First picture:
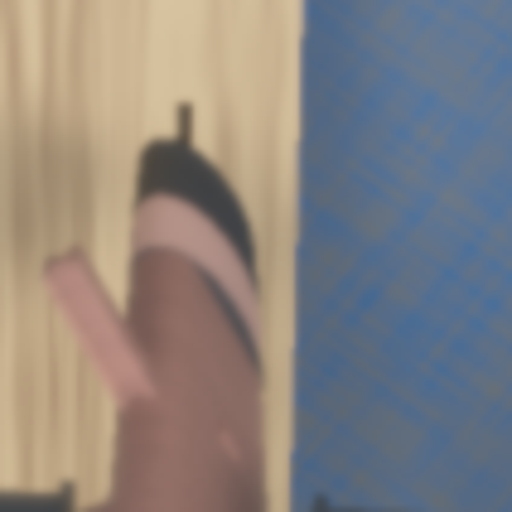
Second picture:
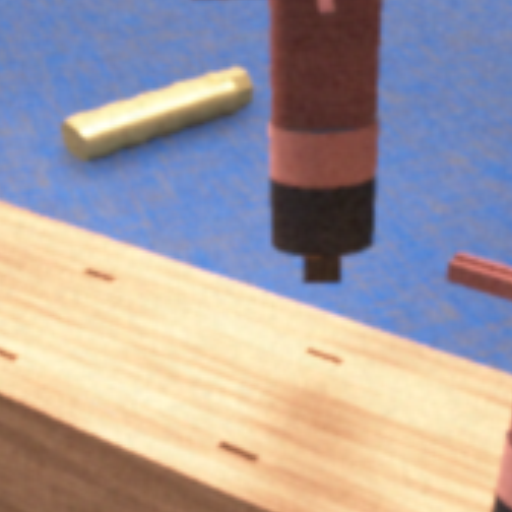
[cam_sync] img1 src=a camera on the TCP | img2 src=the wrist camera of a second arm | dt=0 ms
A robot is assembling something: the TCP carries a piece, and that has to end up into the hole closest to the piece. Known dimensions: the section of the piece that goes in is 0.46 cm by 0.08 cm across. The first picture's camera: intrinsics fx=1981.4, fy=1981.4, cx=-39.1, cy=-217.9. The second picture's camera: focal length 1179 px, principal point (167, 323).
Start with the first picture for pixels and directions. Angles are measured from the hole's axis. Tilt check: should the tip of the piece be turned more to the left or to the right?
left
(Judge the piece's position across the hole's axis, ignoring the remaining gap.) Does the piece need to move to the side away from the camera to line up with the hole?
Yes
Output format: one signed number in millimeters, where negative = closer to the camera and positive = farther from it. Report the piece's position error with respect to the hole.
-1.0
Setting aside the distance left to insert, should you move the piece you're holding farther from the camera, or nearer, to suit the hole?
Farther
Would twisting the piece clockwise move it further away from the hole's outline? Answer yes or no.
No
